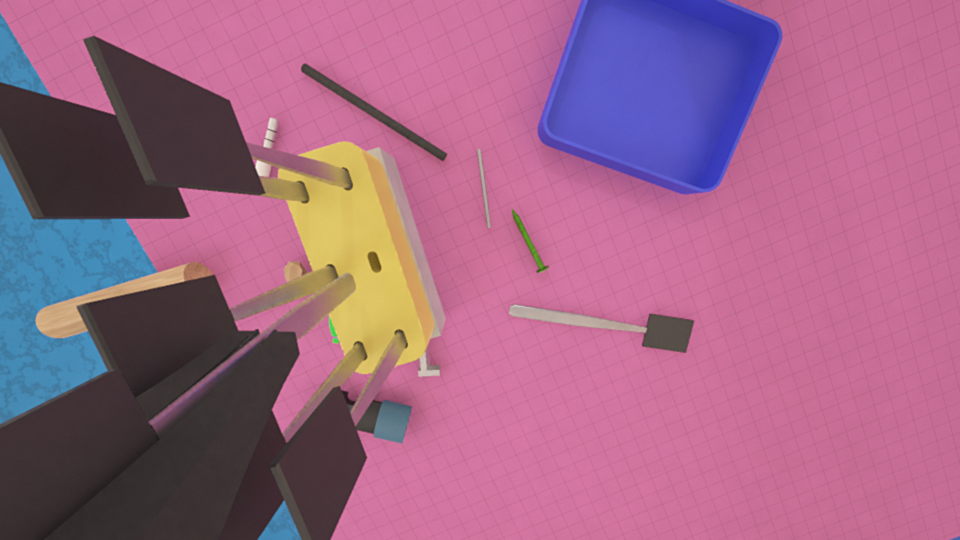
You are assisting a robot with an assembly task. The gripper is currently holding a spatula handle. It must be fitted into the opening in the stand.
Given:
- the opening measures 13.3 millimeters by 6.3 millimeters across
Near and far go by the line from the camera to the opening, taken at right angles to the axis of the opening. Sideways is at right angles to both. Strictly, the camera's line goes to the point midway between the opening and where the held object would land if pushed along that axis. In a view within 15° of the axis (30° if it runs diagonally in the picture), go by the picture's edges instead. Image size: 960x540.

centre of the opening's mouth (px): (374, 262)
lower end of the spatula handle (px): (352, 280)
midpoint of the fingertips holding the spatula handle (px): (269, 339)
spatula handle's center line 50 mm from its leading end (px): (311, 312)
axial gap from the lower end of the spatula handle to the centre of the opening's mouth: 18 mm
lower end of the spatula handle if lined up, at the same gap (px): (364, 266)
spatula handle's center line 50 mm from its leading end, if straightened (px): (307, 303)
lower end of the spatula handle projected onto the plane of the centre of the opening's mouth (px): (363, 275)
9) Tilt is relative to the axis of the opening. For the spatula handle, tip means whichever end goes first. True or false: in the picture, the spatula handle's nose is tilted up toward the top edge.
True
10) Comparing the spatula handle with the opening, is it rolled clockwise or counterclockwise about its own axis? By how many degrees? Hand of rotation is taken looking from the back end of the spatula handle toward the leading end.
clockwise, 2°
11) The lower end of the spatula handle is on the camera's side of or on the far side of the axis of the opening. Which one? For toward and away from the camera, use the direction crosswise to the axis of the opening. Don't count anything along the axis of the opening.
far side
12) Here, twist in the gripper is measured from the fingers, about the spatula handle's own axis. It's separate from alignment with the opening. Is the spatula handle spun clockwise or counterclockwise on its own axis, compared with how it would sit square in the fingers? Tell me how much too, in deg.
counterclockwise, 17°
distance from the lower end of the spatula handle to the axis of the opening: 11 mm
